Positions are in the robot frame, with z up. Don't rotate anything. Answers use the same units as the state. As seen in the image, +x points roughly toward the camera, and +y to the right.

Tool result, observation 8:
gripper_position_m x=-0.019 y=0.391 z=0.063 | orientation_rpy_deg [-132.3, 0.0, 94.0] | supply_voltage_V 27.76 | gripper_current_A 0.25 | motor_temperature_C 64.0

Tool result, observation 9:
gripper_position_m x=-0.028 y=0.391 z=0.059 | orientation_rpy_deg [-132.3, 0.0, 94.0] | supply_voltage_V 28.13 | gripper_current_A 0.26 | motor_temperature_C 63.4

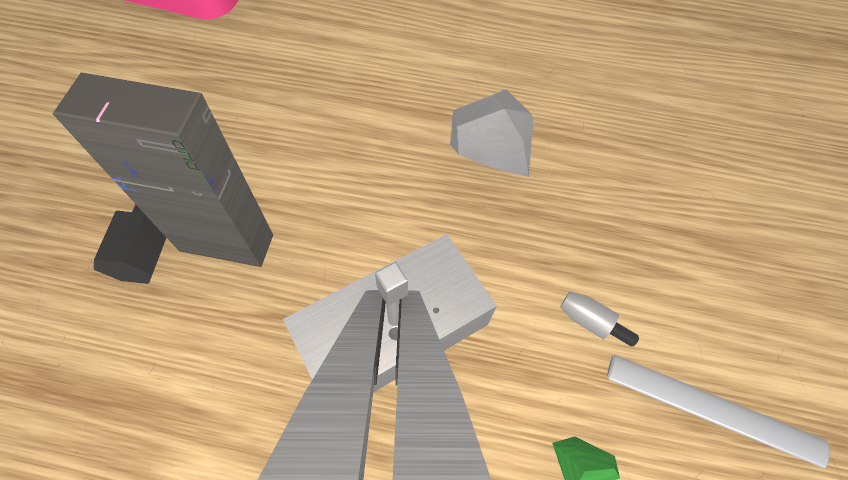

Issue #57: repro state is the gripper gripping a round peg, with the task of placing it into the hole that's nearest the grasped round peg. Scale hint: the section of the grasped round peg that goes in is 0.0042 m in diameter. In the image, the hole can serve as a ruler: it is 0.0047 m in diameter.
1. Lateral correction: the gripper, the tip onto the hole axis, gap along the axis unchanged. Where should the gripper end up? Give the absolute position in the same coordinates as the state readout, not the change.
x=-0.028 y=0.391 z=0.059
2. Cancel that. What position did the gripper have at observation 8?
x=-0.019 y=0.391 z=0.063
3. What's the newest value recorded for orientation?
[-132.3, 0.0, 94.0]
